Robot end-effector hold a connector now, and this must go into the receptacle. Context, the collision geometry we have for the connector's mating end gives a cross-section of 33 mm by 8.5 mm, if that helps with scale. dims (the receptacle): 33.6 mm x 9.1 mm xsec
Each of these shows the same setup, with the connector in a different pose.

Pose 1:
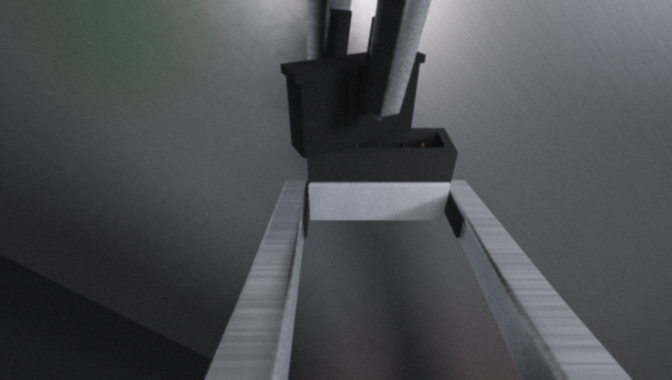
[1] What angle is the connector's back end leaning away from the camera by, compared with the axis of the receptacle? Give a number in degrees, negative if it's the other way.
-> 0

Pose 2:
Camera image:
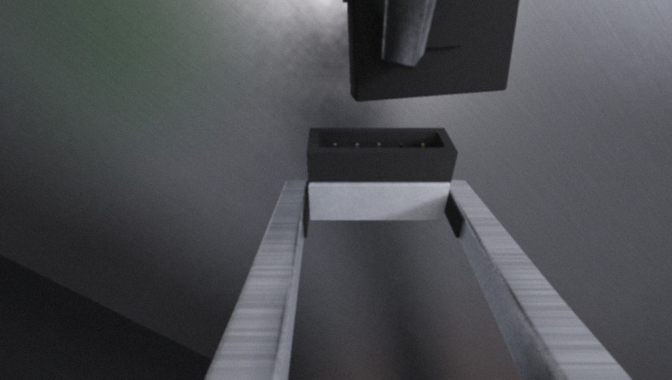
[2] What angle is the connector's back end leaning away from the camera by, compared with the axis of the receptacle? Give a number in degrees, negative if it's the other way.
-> +10
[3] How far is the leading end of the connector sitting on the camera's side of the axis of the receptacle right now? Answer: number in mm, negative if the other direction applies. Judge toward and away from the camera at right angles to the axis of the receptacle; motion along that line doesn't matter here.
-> +7.4

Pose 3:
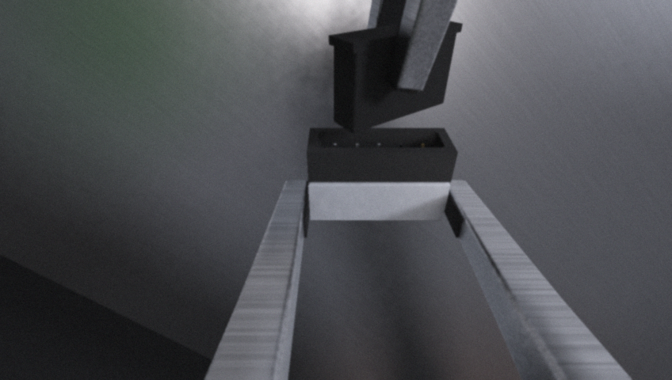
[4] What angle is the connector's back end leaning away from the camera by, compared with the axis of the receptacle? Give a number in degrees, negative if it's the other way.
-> 0
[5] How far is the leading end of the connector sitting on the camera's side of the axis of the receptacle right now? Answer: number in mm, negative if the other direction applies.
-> -4.5

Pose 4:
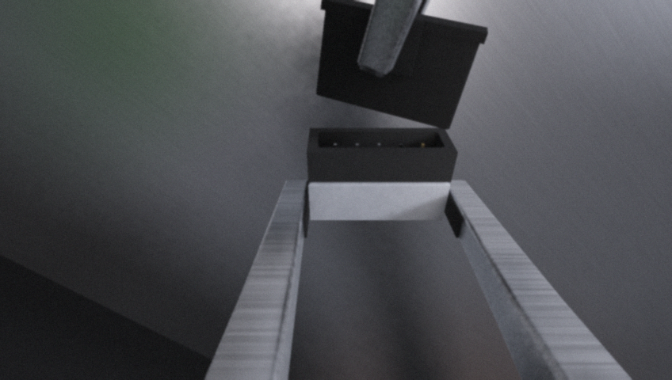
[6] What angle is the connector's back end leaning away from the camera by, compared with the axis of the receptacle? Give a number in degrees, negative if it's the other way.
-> +2
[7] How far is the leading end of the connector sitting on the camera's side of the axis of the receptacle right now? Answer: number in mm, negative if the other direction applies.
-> +3.4

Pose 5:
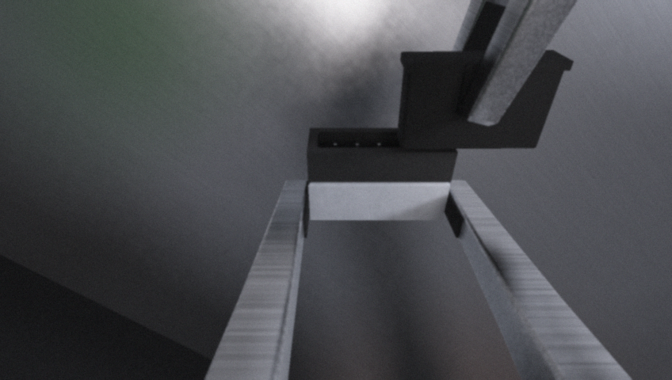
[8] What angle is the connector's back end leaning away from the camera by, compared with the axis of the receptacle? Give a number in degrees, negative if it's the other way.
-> 0
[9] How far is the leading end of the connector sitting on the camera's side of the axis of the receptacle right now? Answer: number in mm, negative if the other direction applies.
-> +0.2

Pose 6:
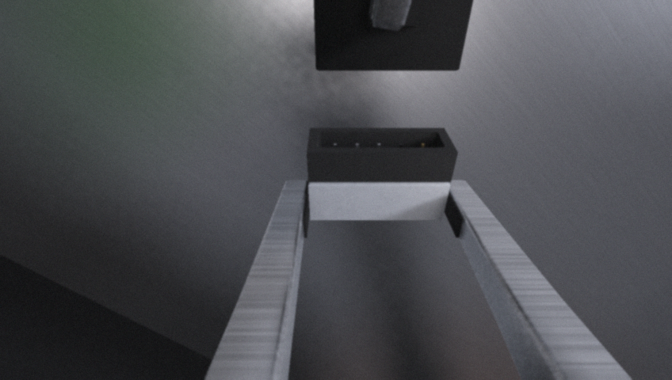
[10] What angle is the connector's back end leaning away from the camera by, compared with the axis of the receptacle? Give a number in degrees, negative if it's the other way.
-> 0
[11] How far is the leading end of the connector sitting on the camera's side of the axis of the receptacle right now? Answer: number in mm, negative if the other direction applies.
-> 0.0

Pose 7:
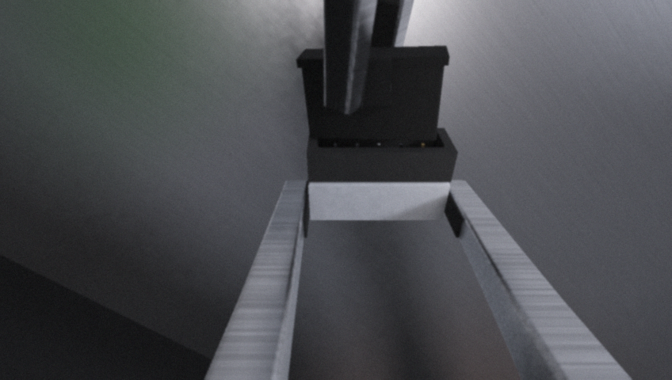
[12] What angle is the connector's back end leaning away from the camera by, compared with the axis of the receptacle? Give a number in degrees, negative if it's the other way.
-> -1
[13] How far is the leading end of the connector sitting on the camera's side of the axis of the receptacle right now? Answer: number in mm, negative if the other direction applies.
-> -0.5

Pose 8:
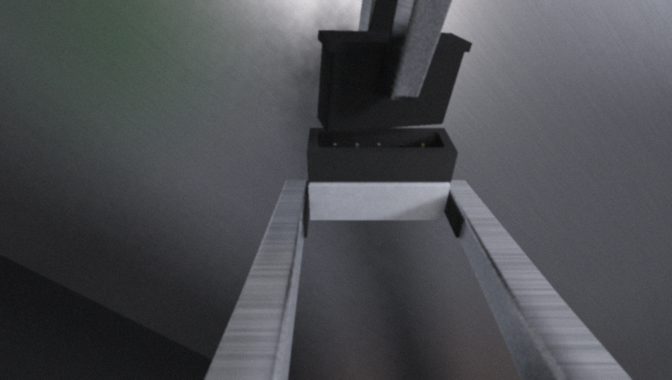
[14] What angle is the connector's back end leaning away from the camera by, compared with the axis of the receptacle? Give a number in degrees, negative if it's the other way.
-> 0
